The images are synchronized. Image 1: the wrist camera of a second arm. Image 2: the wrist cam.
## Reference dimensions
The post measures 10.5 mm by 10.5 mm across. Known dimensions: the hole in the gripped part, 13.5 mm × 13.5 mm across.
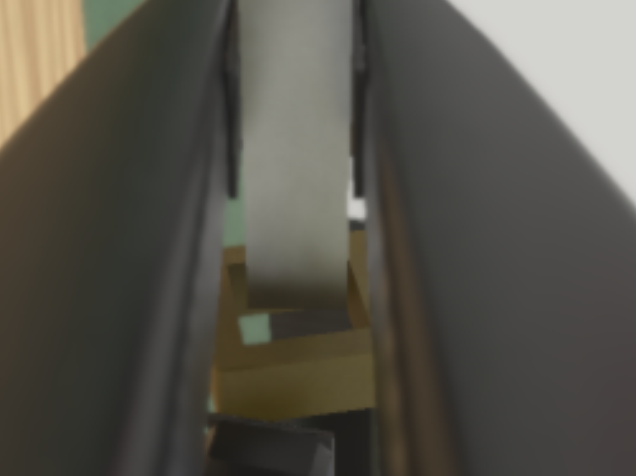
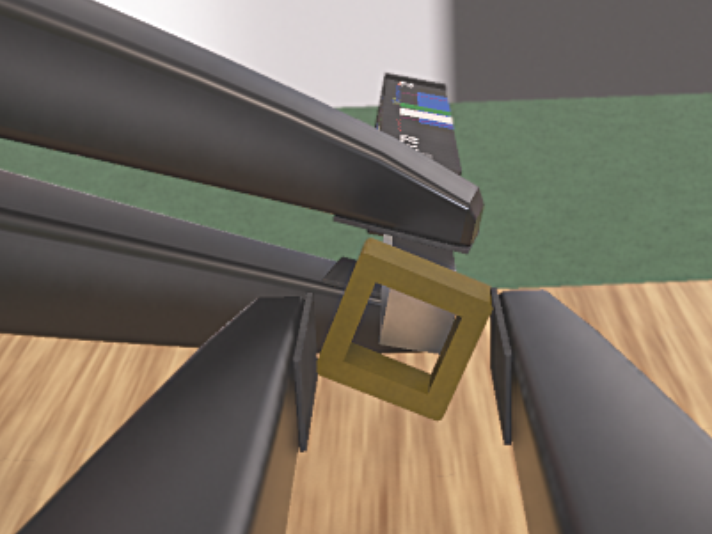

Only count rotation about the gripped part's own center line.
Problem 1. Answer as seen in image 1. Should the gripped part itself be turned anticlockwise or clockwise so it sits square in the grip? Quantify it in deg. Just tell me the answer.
23° clockwise
